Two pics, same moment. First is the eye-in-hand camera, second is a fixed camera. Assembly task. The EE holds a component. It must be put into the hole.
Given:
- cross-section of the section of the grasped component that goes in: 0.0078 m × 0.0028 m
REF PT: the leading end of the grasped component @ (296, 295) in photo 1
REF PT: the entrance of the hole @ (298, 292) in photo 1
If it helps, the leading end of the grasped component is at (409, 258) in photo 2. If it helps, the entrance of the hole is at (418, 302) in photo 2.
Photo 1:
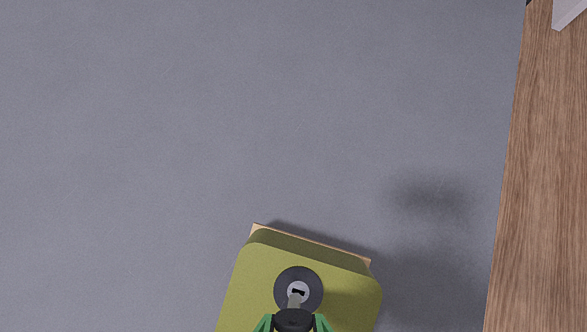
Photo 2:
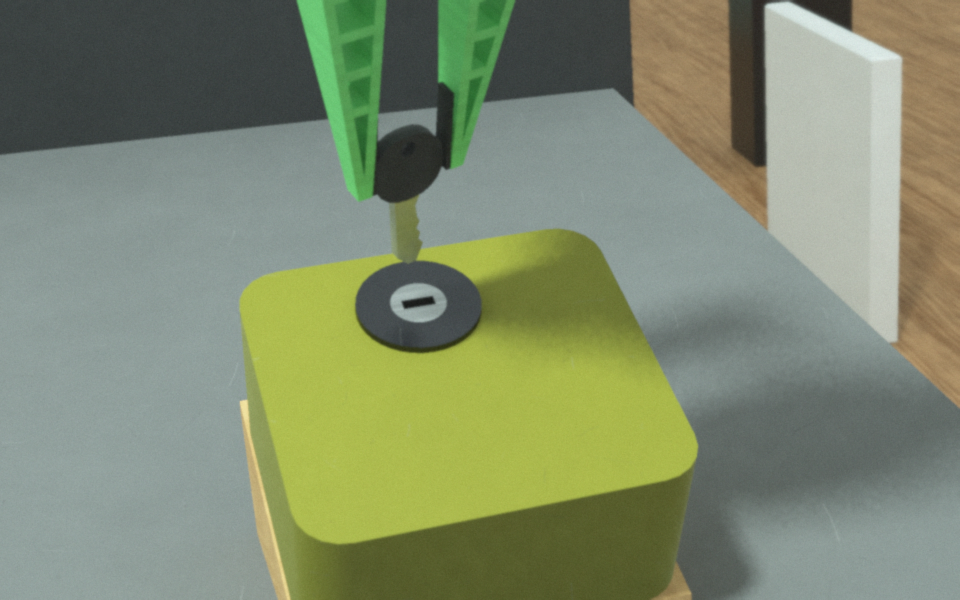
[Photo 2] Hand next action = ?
Tilt the component's back end 3 degrees right, pivoting on its tip. Turn it 17 degrees clockwise, as seen from its back end. Move the component 2.5 mm right and 2.2 mm closer to the camera. Then slide it straight in.
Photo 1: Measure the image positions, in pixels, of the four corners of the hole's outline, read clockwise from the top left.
(292, 287), (305, 291), (303, 296), (291, 292)
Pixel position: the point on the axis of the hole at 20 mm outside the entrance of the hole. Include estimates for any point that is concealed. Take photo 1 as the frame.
(298, 307)
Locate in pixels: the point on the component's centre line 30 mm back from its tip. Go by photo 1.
(293, 321)
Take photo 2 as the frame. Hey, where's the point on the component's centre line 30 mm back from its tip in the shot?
(404, 161)
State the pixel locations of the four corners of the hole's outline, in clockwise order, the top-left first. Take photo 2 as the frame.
(400, 301), (432, 295), (436, 304), (404, 309)
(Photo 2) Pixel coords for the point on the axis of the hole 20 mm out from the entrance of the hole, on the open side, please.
(419, 241)
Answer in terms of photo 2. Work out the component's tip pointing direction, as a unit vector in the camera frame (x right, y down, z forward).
[0.00, 0.72, 0.69]
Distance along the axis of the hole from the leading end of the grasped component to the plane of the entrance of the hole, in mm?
12.4 mm
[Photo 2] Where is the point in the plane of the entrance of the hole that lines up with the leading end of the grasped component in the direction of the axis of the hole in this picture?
(408, 296)
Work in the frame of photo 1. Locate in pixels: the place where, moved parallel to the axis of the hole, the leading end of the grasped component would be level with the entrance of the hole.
(296, 286)
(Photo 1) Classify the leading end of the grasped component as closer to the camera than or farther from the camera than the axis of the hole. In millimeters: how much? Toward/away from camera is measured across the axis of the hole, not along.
Closer, 3.2 mm
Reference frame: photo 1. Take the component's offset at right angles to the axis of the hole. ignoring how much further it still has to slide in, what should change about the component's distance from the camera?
make it farther
